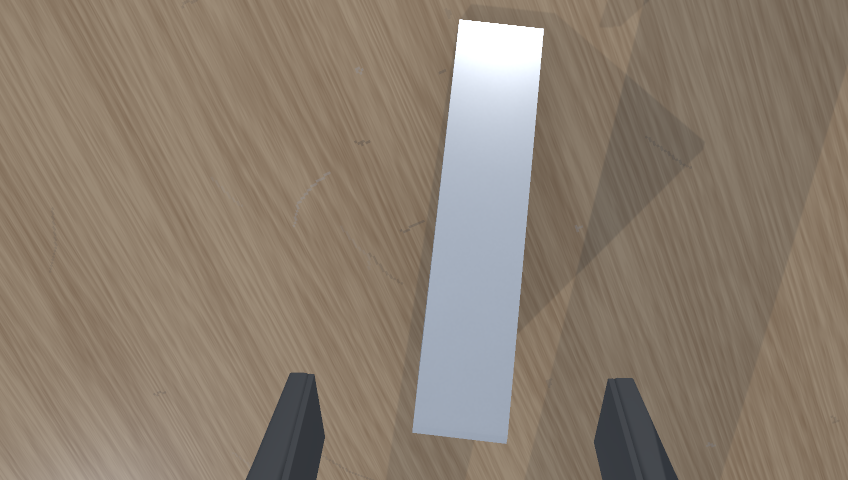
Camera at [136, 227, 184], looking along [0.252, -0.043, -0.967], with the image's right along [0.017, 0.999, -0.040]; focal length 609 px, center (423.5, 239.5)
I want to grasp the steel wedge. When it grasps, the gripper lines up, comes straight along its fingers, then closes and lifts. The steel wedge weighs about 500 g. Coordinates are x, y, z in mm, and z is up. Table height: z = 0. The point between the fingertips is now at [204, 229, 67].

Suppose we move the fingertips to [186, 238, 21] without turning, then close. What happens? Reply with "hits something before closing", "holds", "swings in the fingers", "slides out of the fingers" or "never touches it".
holds

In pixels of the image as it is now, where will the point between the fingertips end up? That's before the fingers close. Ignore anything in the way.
[488, 265]
